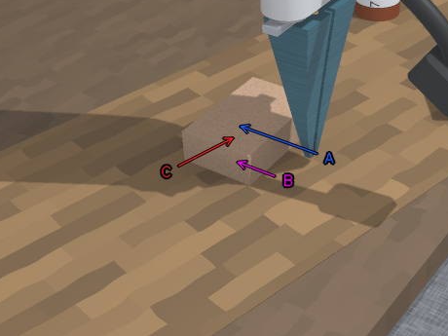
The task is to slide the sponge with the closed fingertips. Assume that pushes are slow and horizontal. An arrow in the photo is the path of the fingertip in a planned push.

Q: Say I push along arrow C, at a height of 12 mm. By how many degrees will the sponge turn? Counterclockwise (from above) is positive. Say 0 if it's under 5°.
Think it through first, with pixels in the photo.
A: The push goes from (178, 166) to (232, 138).
In the photo, it goes mostly right.
The center of mass is at (251, 128).
The push's line passes through the center of mass.
Pushing right, through the center of mass, slides it with almost no turn.
Answer: 0
